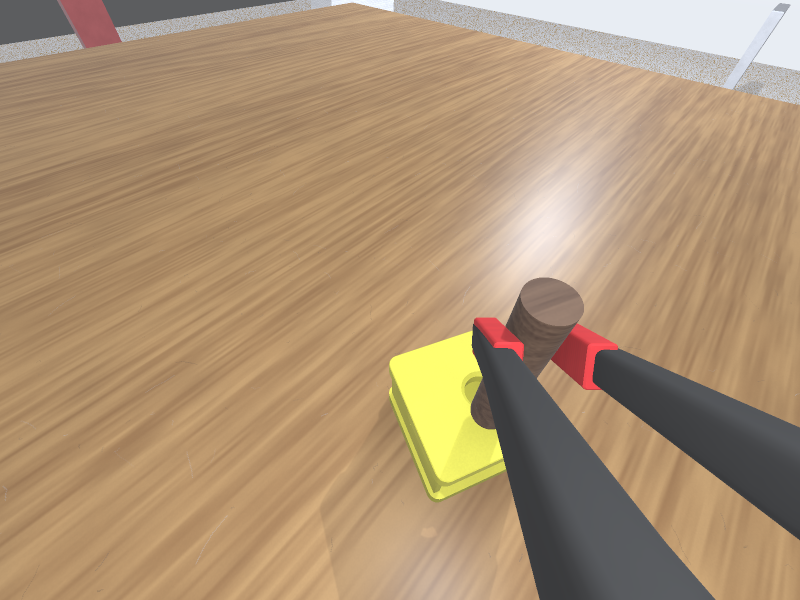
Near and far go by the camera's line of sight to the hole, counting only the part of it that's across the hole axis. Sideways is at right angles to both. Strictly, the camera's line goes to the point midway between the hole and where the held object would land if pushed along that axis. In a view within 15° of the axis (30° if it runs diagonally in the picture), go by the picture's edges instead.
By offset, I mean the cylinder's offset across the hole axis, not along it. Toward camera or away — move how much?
10.7 mm away from the camera.
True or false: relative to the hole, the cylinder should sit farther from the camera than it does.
True
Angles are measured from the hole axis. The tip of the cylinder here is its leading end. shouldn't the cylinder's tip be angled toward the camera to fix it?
yes
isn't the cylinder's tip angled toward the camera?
no
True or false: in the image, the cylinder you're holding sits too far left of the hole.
False
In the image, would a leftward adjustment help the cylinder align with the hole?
Yes
